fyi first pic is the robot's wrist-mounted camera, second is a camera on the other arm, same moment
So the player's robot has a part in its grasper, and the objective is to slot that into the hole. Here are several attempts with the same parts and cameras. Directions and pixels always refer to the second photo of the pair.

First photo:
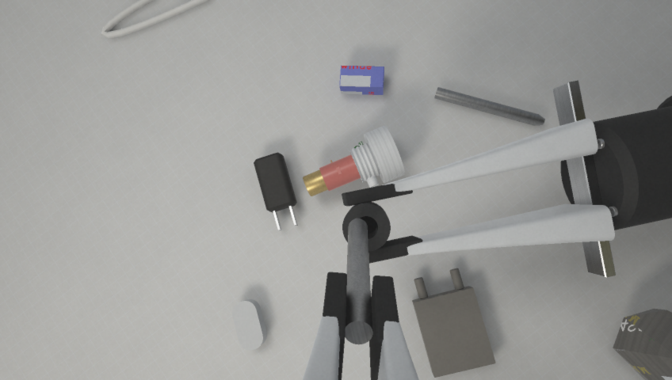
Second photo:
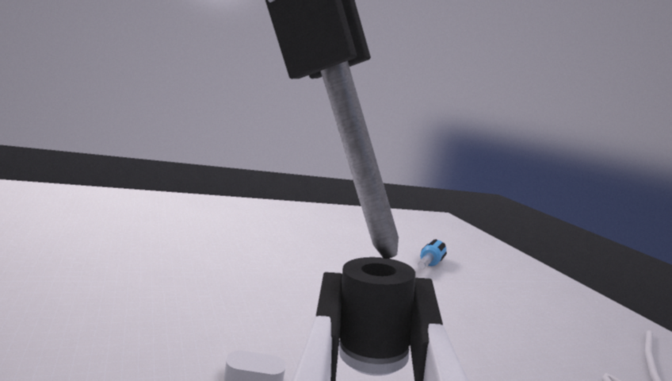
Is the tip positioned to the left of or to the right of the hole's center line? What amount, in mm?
Right, 3.3 mm

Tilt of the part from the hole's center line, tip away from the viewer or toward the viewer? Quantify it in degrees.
Toward, 1°

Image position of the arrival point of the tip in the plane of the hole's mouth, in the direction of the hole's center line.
(389, 266)

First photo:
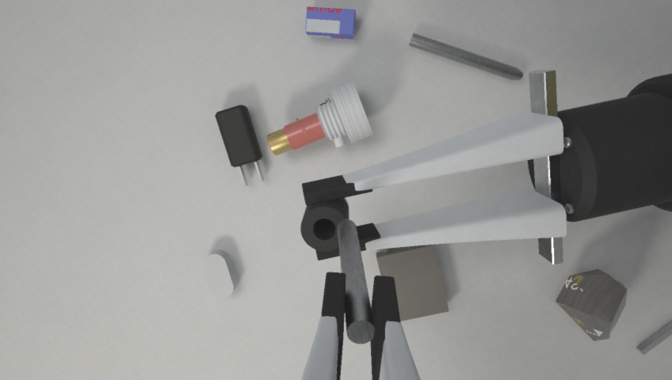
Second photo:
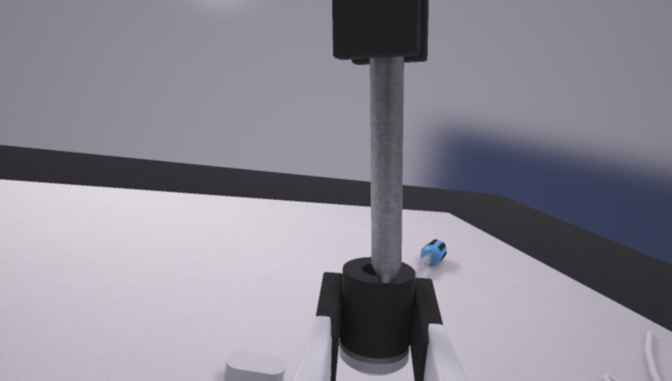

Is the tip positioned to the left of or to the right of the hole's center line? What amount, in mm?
Right, 2.5 mm

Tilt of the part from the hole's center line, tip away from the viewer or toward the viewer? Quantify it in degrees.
Away, 4°

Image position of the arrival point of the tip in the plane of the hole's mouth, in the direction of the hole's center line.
(386, 283)
